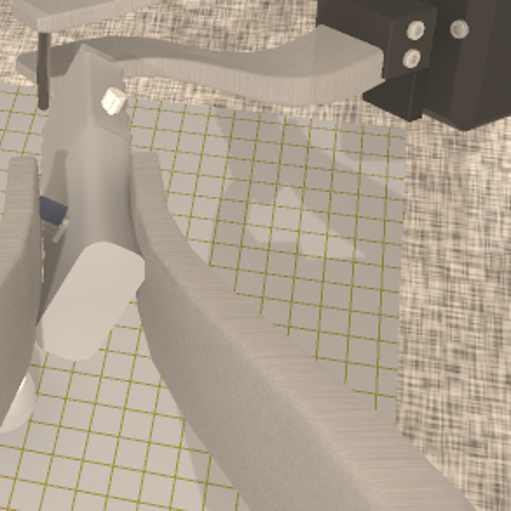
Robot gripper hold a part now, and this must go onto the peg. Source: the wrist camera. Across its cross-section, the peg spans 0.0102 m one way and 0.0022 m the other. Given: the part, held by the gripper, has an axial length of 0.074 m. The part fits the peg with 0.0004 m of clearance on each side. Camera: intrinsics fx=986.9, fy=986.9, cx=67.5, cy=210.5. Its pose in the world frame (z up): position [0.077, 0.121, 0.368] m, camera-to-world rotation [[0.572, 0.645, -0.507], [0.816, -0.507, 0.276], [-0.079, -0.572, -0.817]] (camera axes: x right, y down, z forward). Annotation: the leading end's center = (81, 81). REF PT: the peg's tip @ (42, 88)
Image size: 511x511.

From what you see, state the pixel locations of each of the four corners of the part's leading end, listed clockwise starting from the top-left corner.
(82, 42), (114, 57), (79, 119), (48, 105)
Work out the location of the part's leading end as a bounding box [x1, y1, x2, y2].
[48, 42, 114, 119]
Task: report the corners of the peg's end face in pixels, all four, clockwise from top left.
(35, 65), (46, 65), (49, 110), (38, 110)
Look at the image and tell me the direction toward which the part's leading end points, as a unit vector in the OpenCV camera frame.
[0.00, -0.51, 0.86]
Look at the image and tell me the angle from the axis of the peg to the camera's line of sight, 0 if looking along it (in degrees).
23.5 degrees
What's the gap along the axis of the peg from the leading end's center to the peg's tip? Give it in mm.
4.4 mm
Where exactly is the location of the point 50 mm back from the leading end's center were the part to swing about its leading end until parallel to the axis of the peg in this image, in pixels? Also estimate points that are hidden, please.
(85, 209)
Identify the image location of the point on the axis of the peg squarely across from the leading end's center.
(42, 96)
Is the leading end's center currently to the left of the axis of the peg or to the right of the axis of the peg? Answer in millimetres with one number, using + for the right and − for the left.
7.7
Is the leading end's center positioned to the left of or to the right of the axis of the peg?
right
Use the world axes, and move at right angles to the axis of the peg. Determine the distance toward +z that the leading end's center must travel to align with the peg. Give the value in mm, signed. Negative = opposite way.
-2.3
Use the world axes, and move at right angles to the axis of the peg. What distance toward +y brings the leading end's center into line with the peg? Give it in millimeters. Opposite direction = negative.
-7.3
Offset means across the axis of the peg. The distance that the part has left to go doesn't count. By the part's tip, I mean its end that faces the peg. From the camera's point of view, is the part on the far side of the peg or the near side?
The near side
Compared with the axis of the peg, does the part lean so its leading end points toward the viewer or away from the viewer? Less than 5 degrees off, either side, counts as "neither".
neither
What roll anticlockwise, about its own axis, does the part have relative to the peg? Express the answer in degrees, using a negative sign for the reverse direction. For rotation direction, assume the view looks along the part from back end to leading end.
-29.2
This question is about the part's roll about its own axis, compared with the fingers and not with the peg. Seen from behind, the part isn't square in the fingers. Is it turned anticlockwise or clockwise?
clockwise
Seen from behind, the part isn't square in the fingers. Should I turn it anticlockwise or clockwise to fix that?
anticlockwise
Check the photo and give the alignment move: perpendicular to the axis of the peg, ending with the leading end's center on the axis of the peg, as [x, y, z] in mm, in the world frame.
[-3.5, -7.3, -2.3]
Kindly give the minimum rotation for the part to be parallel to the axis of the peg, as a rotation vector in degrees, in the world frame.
[0, 0, 0]
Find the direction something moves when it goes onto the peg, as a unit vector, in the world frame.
[-0.77, 0.49, -0.41]
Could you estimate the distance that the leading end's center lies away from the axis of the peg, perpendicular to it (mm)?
8.4 mm
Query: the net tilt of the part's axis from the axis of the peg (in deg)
0.3 degrees
